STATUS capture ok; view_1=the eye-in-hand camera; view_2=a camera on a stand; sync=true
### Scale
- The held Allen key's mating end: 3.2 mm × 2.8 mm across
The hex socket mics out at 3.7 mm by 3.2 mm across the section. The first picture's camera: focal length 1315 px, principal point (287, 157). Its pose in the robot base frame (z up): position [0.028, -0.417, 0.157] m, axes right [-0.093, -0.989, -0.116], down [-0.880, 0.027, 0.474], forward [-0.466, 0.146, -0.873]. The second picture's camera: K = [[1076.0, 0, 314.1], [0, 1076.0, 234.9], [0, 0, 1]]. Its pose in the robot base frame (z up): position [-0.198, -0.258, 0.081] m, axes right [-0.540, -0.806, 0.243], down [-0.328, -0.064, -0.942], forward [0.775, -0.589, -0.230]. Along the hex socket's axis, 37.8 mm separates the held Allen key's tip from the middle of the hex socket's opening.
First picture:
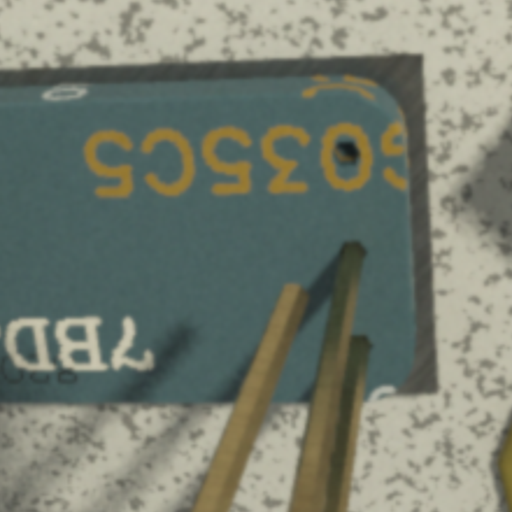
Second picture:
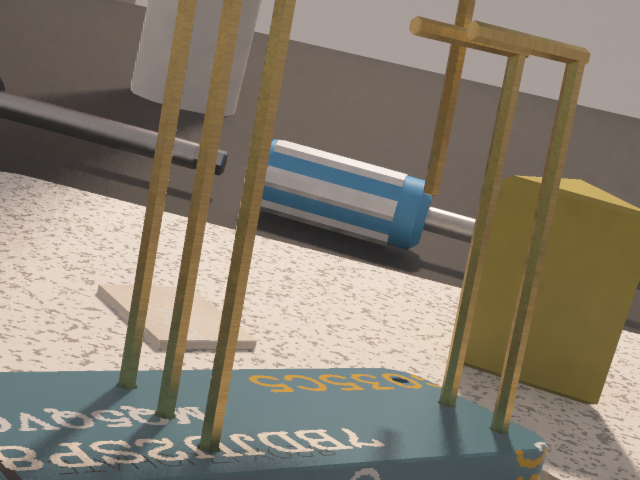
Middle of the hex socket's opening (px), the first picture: (346, 154)
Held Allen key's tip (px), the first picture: (294, 294)
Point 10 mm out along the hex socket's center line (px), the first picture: (339, 184)
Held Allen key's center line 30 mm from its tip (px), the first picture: (216, 494)
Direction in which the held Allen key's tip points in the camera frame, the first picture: [0.22, -0.46, 0.86]
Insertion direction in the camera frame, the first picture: [0.13, -0.36, 0.92]
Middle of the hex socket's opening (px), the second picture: (400, 380)
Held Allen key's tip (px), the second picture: (430, 193)
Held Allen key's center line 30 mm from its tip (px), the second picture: (460, 38)
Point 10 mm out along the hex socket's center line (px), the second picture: (409, 331)
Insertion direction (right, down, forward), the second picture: [-0.18, 0.98, 0.13]
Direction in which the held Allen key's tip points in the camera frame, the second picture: [-0.15, 0.95, 0.28]
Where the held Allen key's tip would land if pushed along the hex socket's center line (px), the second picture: (394, 381)
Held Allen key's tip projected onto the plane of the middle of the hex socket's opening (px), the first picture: (329, 160)
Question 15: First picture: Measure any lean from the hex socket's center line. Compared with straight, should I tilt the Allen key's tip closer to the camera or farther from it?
Farther from the camera.
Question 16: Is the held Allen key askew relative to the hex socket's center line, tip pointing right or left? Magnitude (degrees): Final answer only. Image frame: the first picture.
Right, 4 deg
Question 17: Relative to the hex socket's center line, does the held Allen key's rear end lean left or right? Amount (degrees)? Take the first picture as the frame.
Left, 4 deg
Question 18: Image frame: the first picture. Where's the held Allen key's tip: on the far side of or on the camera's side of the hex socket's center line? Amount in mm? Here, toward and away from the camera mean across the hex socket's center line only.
Far side, 1 mm
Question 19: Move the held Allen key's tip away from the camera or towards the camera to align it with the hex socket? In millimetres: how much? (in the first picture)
Towards, 1 mm
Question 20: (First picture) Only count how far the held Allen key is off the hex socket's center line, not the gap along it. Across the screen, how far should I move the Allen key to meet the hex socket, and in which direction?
2 mm to the right
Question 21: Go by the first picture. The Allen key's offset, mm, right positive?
-2 mm
